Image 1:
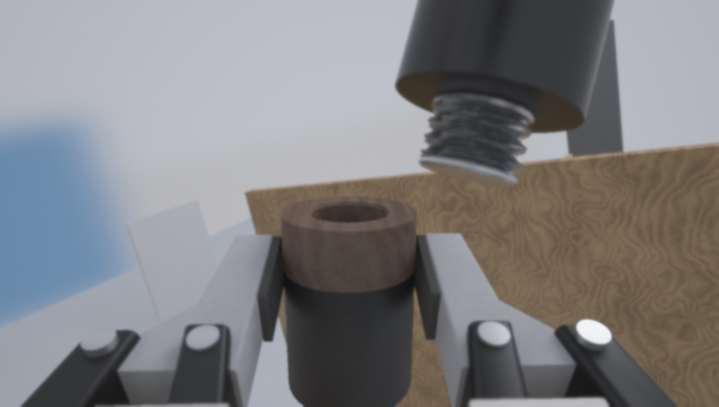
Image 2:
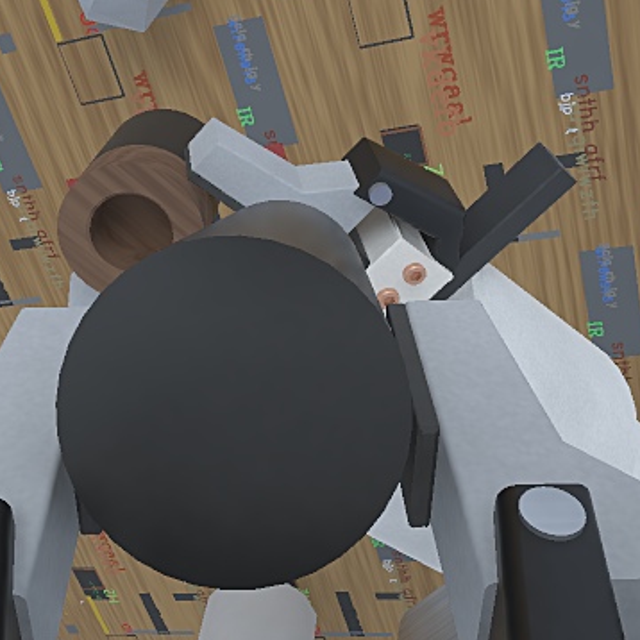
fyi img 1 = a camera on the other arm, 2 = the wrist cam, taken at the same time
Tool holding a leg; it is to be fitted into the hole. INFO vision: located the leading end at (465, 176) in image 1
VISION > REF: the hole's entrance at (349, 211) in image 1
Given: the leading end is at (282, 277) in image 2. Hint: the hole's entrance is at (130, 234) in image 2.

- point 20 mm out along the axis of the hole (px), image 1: (348, 116)
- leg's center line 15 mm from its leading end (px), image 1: (490, 82)
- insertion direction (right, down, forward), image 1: [0.00, 0.97, 0.24]
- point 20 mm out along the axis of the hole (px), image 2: (106, 279)
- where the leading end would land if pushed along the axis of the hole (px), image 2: (285, 250)
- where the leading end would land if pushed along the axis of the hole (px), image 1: (461, 249)
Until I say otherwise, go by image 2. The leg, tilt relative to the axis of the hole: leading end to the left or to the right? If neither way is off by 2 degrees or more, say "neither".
right
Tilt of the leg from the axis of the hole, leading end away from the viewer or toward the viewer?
away
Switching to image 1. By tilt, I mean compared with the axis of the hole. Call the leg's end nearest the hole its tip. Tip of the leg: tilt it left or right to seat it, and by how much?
Right by 13°
